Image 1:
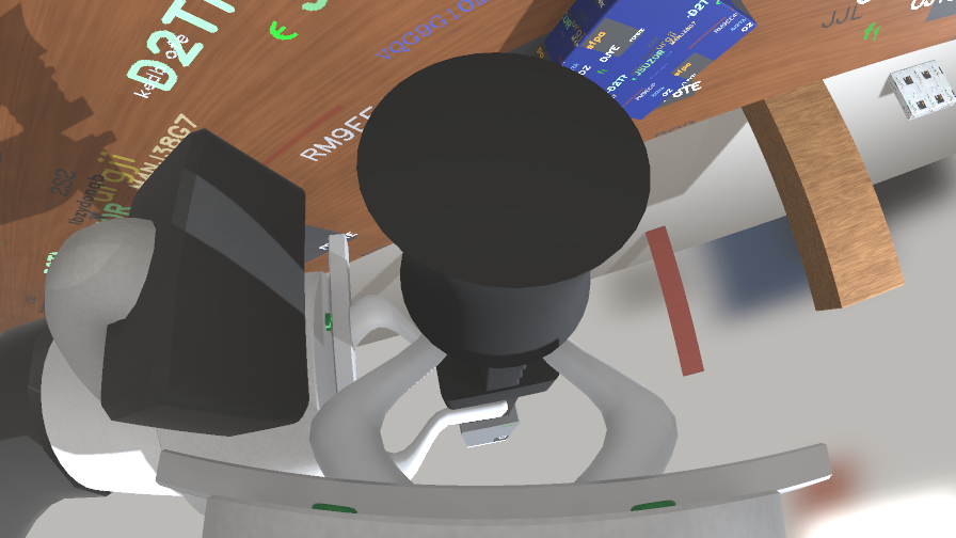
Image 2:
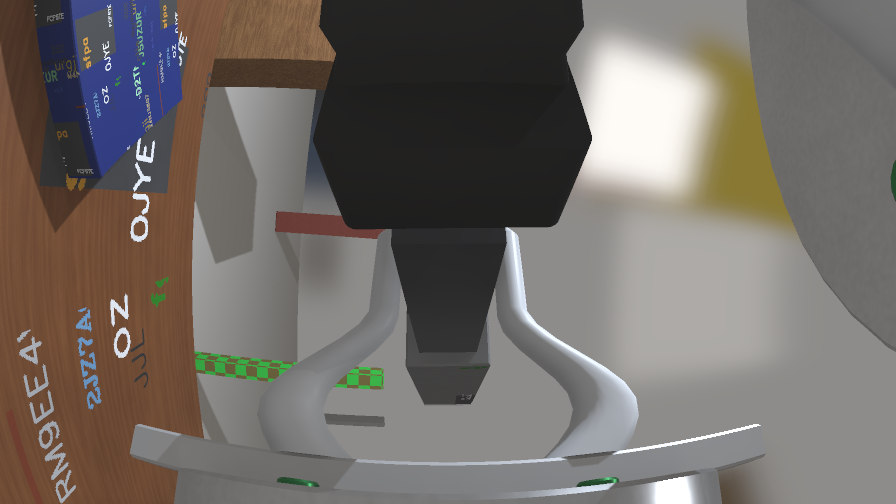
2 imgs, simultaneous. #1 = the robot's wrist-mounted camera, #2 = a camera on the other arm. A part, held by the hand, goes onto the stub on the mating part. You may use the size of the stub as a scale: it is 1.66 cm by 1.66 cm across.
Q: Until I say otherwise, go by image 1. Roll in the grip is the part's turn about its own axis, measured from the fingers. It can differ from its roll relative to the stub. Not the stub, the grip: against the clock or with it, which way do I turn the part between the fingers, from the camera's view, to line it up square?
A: with

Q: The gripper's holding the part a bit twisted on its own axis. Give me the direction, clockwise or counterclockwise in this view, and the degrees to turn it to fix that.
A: Clockwise, 11°
